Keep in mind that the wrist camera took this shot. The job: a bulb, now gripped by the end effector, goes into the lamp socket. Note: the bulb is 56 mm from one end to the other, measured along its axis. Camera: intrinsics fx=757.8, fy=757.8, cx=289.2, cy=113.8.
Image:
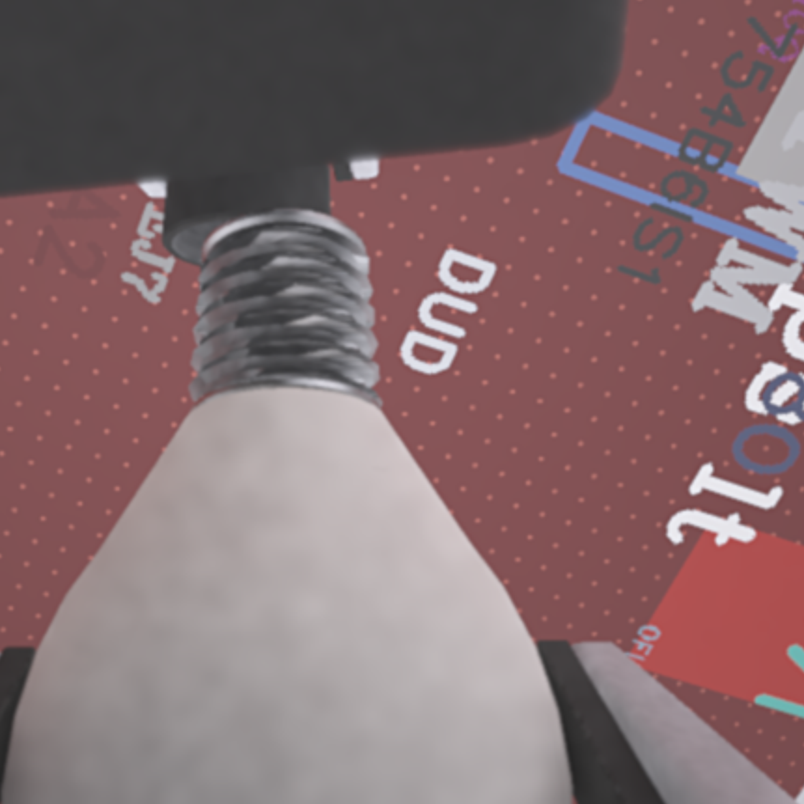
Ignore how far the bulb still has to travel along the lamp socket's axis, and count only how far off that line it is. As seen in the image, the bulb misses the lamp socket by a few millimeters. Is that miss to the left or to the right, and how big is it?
To the right, 4 mm
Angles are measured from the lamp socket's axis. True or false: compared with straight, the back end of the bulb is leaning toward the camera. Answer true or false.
true
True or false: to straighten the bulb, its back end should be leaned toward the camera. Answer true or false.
false
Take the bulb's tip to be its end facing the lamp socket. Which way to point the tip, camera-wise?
Toward the camera.
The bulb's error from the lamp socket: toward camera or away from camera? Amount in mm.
Toward camera, 18 mm.
